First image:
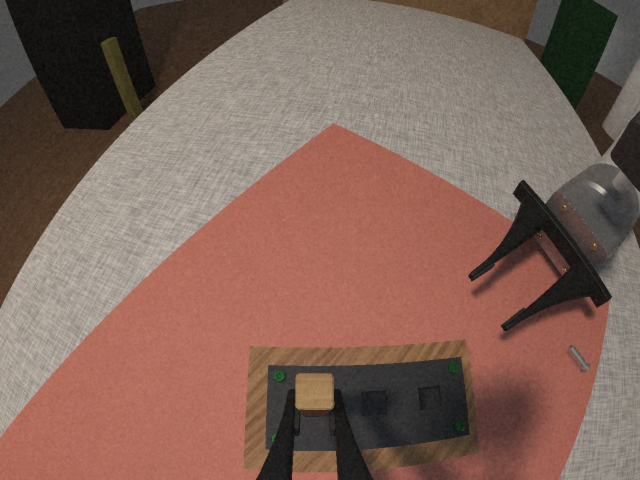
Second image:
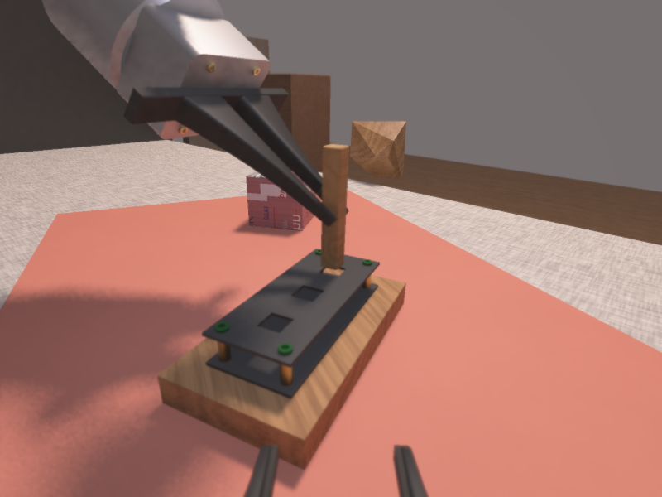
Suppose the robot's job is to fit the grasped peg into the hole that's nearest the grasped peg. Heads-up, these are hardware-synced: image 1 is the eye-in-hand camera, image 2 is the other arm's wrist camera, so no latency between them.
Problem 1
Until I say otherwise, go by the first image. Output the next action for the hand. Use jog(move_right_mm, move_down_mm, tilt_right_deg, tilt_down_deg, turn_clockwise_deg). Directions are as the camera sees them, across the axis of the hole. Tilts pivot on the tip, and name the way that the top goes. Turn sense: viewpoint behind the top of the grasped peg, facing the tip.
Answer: jog(0.0, -0.3, 0, 1, 0)
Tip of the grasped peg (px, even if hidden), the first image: (314,405)
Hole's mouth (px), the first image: (314,405)
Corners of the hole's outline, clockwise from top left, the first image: (302,393), (327,393), (327,417), (302,417)
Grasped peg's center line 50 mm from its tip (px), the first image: (314,395)
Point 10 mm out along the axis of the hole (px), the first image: (314,404)
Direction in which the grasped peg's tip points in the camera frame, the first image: [0.00, 0.57, 0.82]
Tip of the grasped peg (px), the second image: (332,265)
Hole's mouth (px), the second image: (332,270)
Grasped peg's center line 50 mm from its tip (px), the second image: (335,171)
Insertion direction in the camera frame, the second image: [-0.02, 0.92, 0.38]
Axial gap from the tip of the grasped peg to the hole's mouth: 3 mm
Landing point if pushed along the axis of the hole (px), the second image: (332,270)
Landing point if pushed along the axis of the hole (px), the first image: (314,405)
